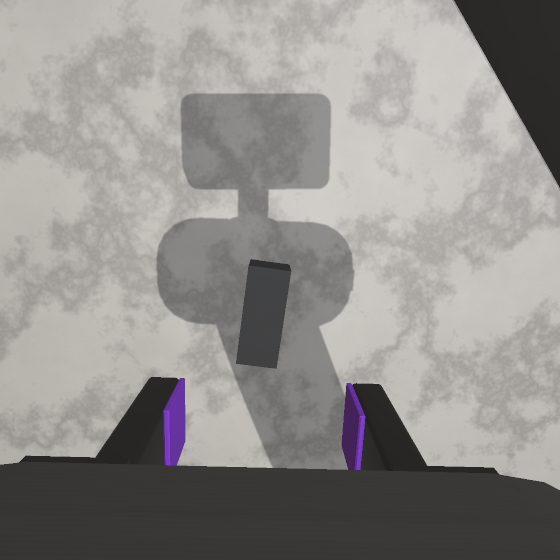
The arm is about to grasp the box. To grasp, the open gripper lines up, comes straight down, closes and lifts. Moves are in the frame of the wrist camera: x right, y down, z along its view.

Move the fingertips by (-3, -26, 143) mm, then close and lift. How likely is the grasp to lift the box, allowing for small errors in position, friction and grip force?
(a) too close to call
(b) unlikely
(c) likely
c

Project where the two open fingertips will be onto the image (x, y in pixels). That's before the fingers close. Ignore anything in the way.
(234, 294) and (302, 297)

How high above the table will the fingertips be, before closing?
13 mm

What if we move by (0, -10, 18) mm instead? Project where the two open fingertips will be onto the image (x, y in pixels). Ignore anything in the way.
(198, 360) and (334, 365)

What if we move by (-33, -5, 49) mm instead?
(132, 355) and (241, 358)
